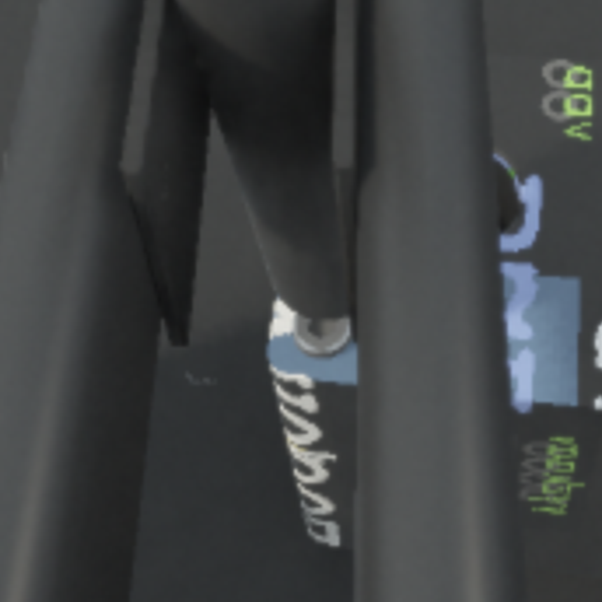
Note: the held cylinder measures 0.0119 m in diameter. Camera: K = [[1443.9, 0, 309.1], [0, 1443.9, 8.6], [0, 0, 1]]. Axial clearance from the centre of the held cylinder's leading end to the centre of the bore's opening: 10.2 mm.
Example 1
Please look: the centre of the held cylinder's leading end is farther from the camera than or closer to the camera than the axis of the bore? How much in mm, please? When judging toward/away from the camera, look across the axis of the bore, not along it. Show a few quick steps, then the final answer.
Tip at [327, 266], bore at [462, 191]
Gap along the axis ≈ 10.2 mm
Pushed straight in, it lands at [333, 311]
Its miss has a component of 114.3 px closer to the camera
Scale that way ≈ 8.11 px/mm
Offset = 114.3 / 8.11 = 14.1 mm
=> 14.1 mm closer
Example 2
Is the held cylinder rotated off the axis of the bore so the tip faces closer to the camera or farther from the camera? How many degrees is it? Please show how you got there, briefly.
If it were straight, the held cylinder would be seen about 28° from end-on
It's seen about 26° from end-on
Its top leans 28 - 26 = 2° closer to the camera, so its tip points farther from the camera
=> 2° farther
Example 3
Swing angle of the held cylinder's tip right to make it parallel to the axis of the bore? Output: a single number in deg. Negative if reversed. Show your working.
Tip at [327, 266]
30 mm back along its center line: [288, 112]
If it were straight, that would be at [305, 98]
The difference has a component of 17.6 px left
At about 11.73 px/mm, that's 17.6 / 11.73 = 1.5 mm
Its top leans asin(1.5 / 30) = 3° that way, so its tip points right
=> -3
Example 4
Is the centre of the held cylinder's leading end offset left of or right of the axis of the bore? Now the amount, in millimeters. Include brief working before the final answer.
Tip at [327, 266], bore at [462, 191]
Gap along the axis ≈ 10.2 mm
Pushed straight in, it lands at [333, 311]
Its miss has a component of 134.1 px left
Scale that way ≈ 9.11 px/mm
Offset = 134.1 / 9.11 = 14.7 mm
=> 14.7 mm left
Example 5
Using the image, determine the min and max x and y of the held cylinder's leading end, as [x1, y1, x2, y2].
[269, 213, 385, 320]
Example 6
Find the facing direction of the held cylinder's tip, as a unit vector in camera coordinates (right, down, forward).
[0.12, 0.58, 0.81]
